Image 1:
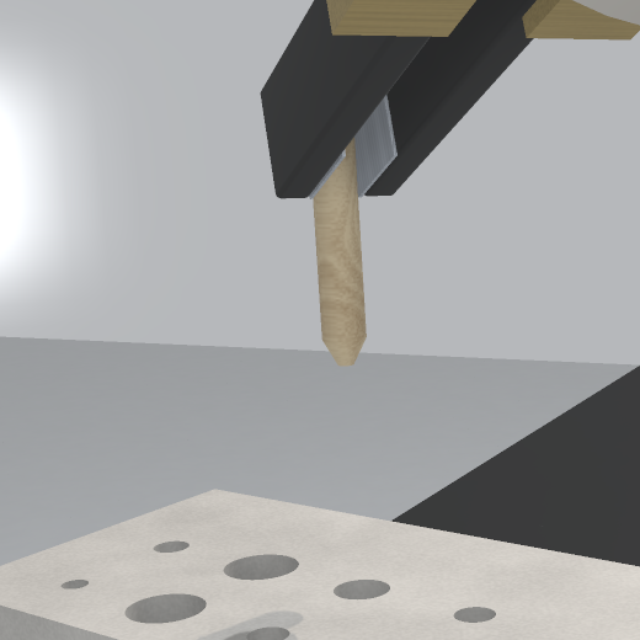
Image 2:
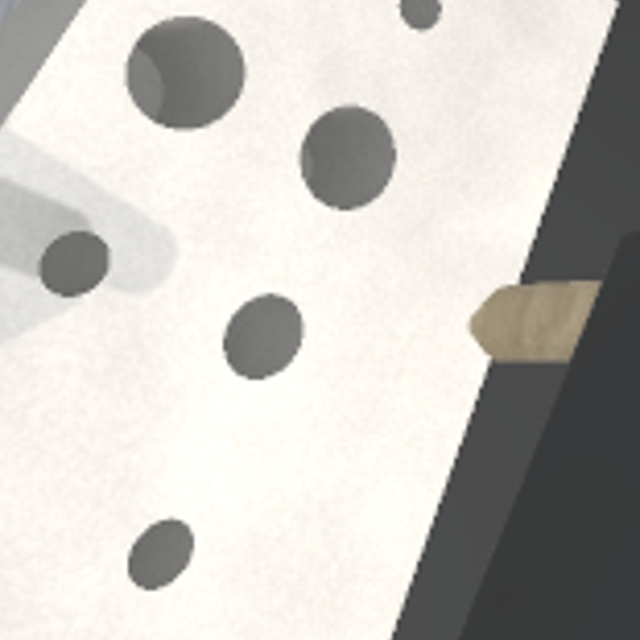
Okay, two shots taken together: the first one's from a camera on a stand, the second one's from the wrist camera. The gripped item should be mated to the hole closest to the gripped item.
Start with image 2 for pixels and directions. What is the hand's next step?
It's lined up and straight, so push it straight in.
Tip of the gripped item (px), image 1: [346, 364]
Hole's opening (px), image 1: [361, 589]
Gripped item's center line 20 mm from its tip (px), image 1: [339, 254]
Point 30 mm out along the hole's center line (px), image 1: [351, 431]
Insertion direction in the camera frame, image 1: [0.06, 0.99, 0.16]
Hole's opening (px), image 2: [264, 336]
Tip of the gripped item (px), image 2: [479, 324]
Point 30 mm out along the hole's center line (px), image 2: [407, 331]
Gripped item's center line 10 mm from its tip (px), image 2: [539, 322]
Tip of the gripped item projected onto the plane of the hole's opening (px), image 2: [269, 331]
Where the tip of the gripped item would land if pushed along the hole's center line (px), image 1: [359, 588]
